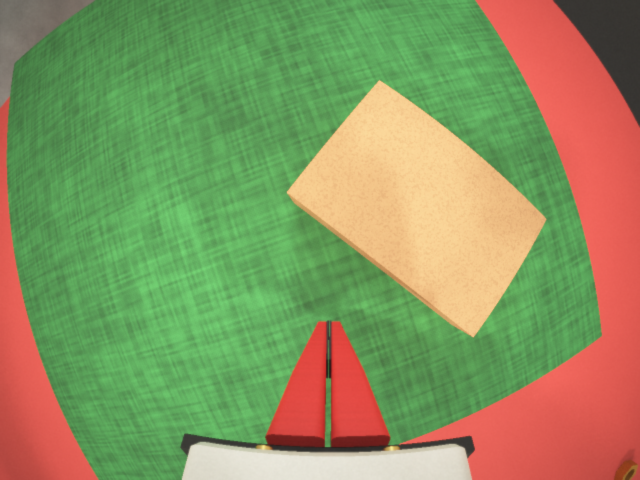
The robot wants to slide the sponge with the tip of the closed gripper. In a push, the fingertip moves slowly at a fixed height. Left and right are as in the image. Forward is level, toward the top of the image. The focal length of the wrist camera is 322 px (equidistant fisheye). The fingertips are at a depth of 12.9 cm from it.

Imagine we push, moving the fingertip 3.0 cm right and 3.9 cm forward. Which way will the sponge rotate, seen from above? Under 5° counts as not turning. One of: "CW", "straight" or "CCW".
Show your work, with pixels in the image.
The push goes from (329, 330) to (402, 237).
In the image, it goes mostly up.
The center of mass is at (422, 209).
The push's line passes through the center of mass.
Pushing up, through the center of mass, slides it with almost no turn.
Answer: straight
